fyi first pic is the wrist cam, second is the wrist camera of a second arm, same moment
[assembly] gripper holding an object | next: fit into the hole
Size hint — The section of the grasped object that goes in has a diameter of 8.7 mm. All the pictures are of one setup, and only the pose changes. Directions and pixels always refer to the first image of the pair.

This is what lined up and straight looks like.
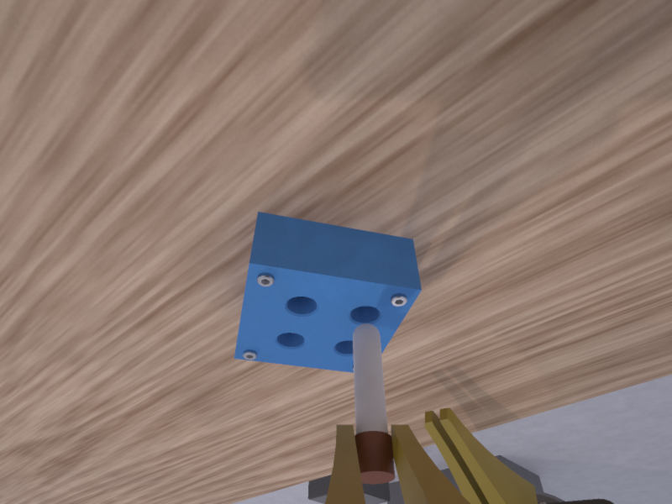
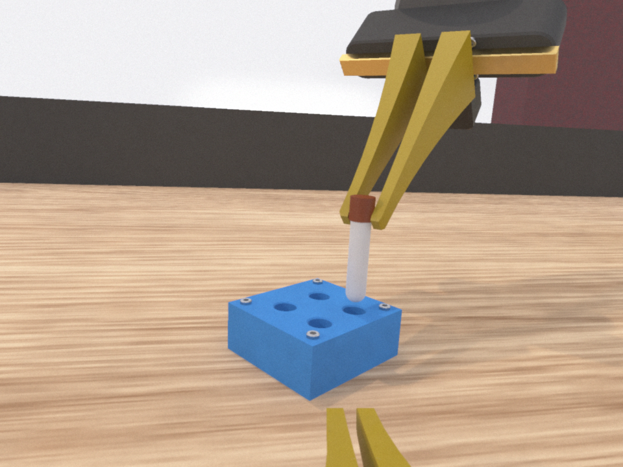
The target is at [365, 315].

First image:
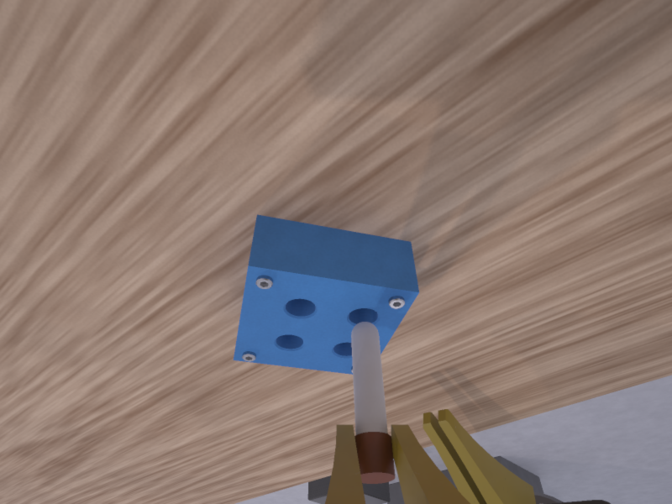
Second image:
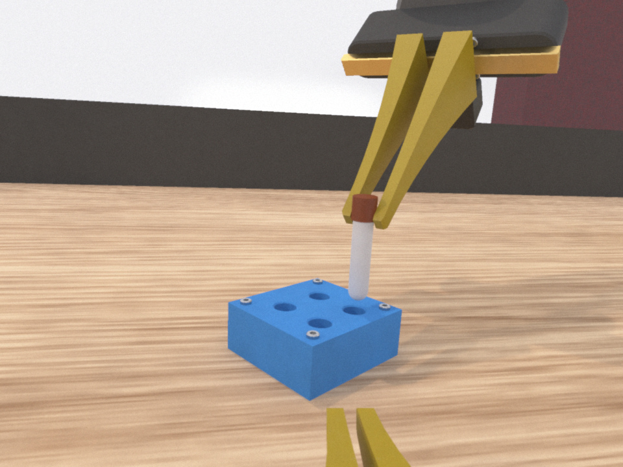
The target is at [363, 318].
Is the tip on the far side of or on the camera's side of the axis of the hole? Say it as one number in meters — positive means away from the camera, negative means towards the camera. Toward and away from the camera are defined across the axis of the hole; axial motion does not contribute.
-0.0025
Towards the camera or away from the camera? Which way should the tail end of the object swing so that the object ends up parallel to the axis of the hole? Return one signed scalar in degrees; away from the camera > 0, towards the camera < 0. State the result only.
-2
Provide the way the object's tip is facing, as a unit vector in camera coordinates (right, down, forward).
[-0.01, -0.76, 0.65]
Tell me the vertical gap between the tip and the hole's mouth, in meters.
0.0040

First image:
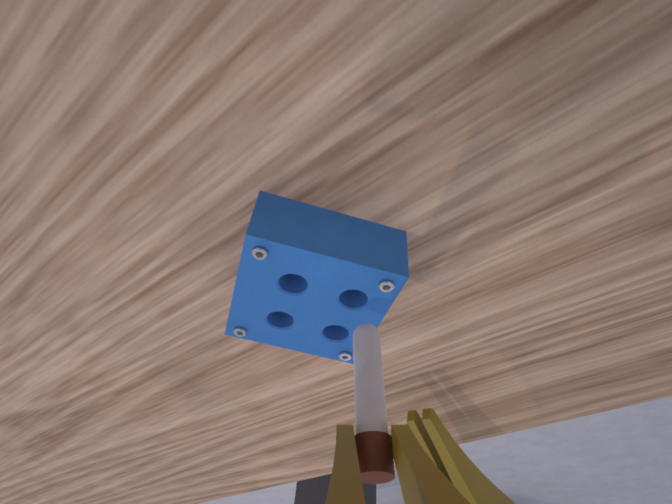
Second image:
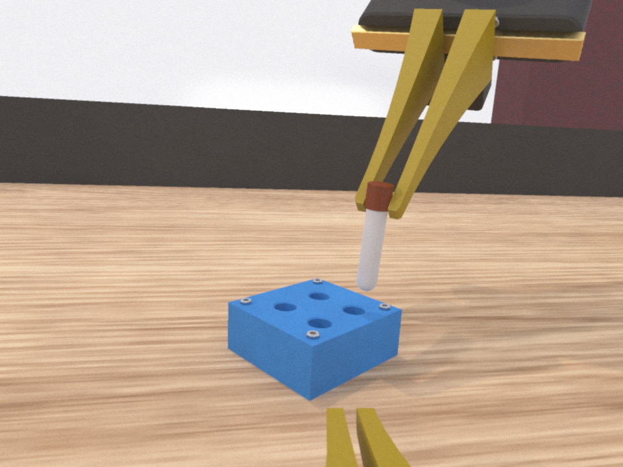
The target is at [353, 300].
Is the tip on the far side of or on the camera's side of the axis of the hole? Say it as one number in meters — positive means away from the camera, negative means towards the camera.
0.0002
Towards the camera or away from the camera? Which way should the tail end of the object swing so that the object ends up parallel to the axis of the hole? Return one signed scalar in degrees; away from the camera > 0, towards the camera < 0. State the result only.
-3
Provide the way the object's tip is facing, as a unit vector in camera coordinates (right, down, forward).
[0.00, -0.73, 0.68]
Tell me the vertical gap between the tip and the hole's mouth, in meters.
0.0102

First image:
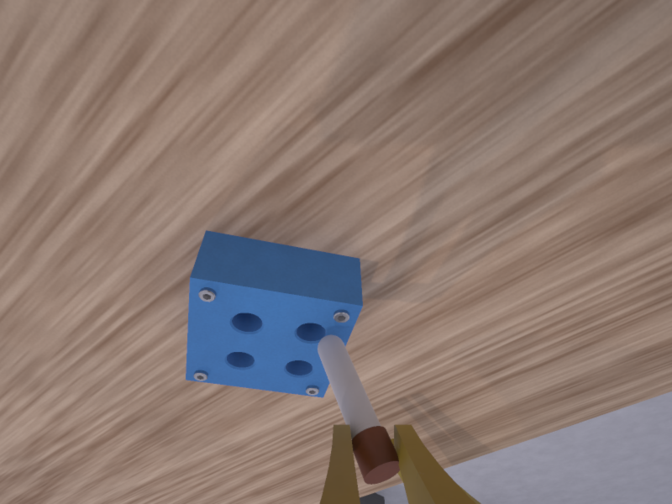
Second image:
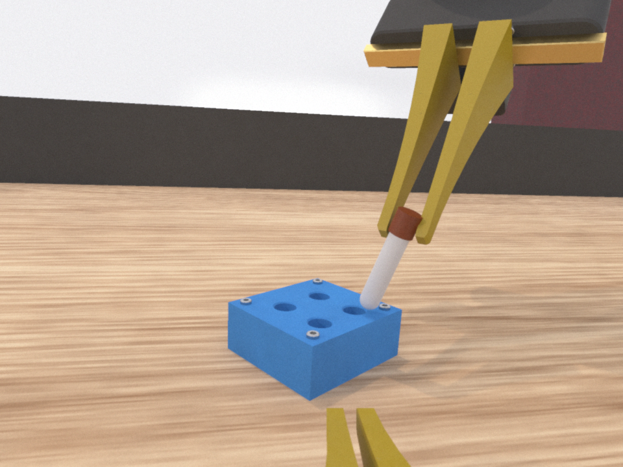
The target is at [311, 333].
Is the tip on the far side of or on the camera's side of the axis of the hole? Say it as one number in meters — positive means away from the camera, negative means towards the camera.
-0.0005
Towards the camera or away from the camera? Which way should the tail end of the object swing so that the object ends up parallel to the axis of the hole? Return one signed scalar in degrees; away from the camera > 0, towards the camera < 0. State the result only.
3
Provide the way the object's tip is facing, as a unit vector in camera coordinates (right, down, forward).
[-0.32, -0.60, 0.73]
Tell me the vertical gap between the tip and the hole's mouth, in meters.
0.0023

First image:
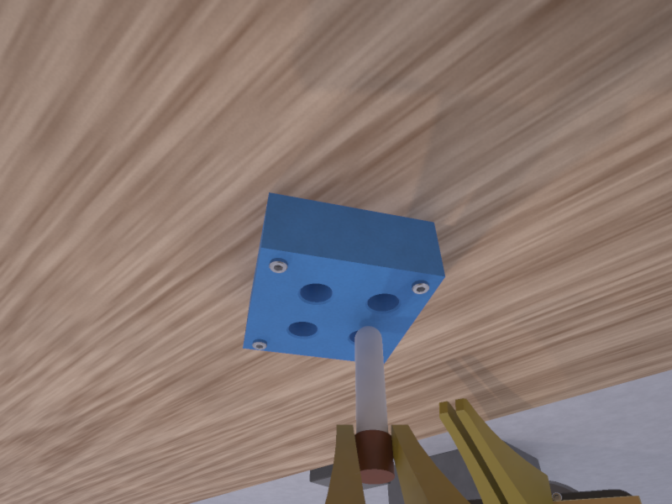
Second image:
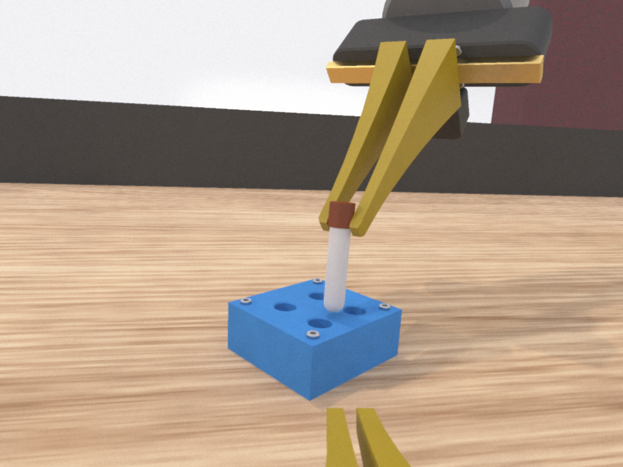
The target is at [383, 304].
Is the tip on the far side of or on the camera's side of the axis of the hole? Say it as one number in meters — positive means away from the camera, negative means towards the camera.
0.0110
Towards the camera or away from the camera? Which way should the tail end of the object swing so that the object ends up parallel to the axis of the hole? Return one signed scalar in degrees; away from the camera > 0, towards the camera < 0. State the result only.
5
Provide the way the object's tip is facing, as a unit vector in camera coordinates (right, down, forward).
[0.02, -0.70, 0.71]
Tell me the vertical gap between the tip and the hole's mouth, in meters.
0.0017

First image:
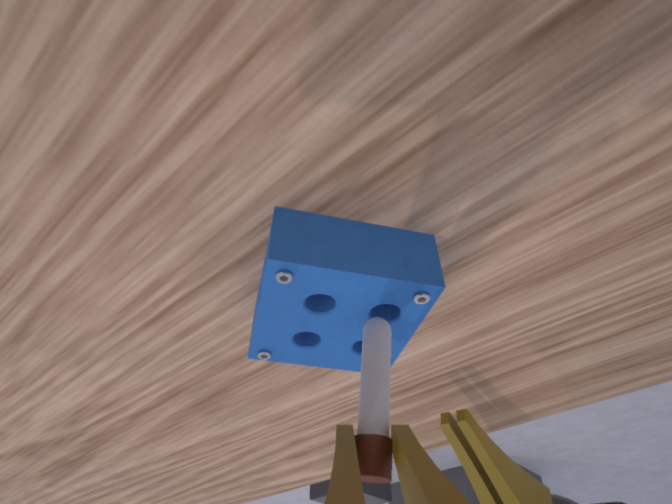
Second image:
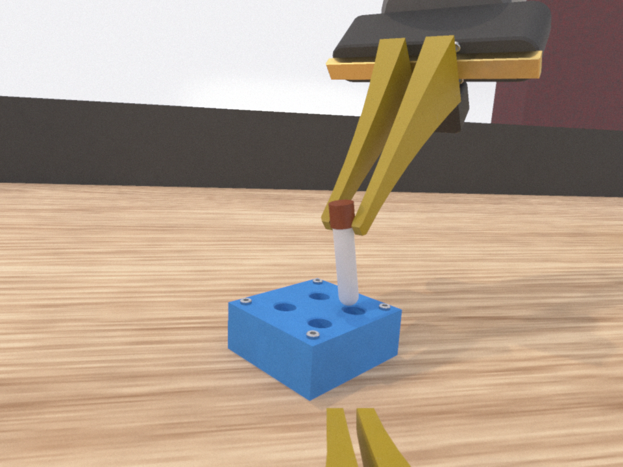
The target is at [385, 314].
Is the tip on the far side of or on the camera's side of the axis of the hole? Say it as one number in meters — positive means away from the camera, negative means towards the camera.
-0.0003
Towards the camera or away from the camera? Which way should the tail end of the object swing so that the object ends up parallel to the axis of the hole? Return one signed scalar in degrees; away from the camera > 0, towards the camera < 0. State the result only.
-7
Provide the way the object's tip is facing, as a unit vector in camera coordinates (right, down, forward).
[0.09, -0.82, 0.57]
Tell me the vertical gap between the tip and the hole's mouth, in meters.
0.0017
